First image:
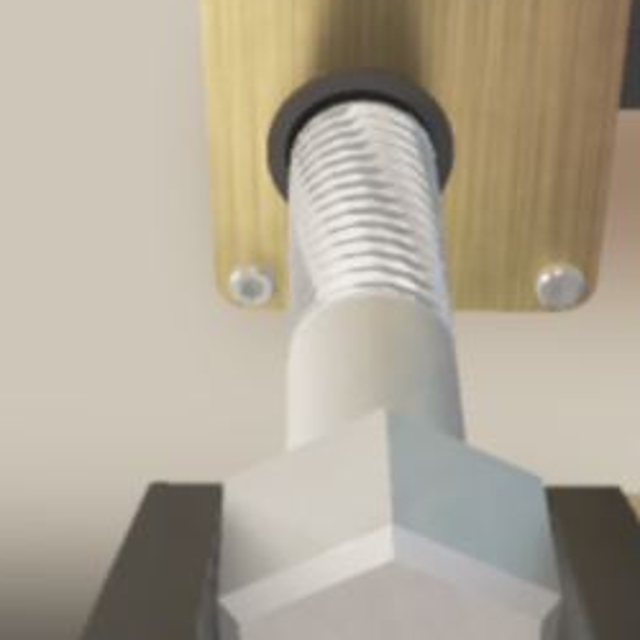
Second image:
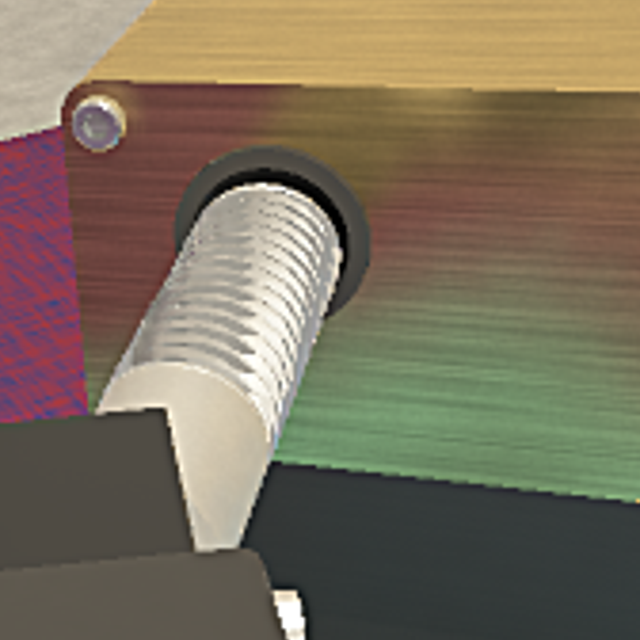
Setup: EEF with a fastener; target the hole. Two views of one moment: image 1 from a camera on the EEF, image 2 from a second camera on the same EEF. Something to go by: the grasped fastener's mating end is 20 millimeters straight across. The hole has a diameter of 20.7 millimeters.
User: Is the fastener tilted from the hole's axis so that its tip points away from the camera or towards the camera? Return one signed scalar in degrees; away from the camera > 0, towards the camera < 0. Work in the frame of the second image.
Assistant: 0

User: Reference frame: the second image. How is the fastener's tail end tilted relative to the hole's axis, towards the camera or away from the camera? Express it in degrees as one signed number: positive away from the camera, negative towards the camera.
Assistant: 0

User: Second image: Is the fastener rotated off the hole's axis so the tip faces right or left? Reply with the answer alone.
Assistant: Left

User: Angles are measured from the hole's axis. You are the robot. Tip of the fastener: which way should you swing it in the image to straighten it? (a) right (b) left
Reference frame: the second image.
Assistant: a
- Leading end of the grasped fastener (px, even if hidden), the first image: [362, 161]
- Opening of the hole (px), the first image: [360, 155]
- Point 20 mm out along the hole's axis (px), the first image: [360, 240]
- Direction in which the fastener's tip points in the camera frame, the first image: [-0.01, -0.59, 0.81]
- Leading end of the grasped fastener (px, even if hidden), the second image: [266, 250]
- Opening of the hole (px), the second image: [269, 242]
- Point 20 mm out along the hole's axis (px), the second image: [229, 314]
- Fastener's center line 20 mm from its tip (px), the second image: [232, 326]
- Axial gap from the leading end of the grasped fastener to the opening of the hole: 1.6 mm
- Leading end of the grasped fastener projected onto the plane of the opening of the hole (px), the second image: [269, 244]
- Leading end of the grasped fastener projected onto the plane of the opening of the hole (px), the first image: [362, 155]
